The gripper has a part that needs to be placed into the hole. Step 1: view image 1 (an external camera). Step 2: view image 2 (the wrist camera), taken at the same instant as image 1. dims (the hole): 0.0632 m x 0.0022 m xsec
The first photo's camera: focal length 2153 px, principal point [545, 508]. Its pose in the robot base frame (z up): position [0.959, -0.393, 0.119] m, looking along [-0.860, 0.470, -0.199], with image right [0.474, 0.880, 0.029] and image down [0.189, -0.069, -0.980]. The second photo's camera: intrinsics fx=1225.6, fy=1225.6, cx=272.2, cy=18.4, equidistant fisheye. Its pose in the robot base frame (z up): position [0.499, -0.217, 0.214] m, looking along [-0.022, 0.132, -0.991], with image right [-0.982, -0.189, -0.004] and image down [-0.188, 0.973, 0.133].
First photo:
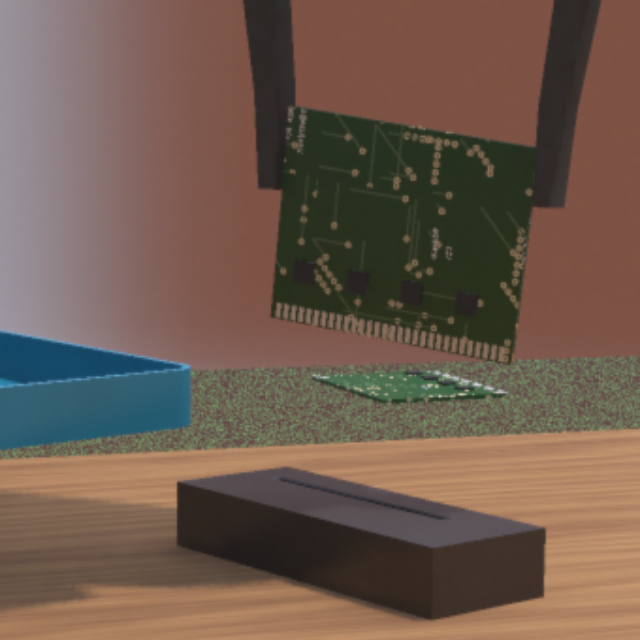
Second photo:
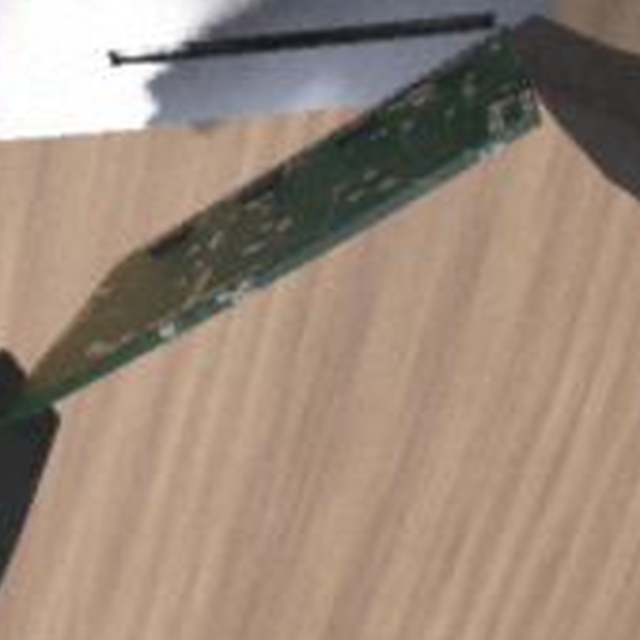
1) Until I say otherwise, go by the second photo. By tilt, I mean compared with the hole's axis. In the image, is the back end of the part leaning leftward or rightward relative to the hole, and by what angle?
Leftward, 7.8°
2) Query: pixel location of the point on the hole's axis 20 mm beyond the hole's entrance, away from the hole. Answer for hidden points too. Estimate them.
[304, 60]
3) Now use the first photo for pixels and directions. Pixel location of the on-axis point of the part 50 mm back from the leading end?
[412, 133]
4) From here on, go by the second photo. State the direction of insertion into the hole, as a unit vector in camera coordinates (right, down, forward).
[0.00, -0.13, 0.99]
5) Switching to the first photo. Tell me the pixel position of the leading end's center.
[389, 340]
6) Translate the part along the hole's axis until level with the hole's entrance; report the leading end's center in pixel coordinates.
[387, 493]
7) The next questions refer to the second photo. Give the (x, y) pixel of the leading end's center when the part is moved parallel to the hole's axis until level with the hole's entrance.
[303, 95]
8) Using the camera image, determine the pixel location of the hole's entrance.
[301, 40]
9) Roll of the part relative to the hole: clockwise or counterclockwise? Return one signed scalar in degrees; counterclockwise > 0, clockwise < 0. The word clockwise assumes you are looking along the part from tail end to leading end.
27.7
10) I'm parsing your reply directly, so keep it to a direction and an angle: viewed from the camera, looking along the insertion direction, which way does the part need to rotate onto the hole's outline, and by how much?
clockwise 27.7°
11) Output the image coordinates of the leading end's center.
[309, 150]
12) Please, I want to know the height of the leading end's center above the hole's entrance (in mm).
37.6 mm
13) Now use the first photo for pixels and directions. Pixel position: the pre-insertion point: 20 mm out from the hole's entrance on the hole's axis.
[358, 415]
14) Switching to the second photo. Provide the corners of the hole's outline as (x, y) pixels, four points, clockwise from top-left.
[112, 52], [489, 15], [490, 28], [114, 65]
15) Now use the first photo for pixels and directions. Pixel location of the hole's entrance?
[357, 497]
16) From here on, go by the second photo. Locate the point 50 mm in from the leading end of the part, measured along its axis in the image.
[251, 281]
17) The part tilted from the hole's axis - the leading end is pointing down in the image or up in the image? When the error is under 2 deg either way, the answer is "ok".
ok
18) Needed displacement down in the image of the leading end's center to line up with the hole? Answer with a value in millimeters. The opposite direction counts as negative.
-9.2
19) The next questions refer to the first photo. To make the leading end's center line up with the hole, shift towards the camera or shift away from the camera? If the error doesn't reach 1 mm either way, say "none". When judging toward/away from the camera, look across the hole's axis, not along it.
Towards
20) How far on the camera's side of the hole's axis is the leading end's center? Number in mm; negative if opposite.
-5.6
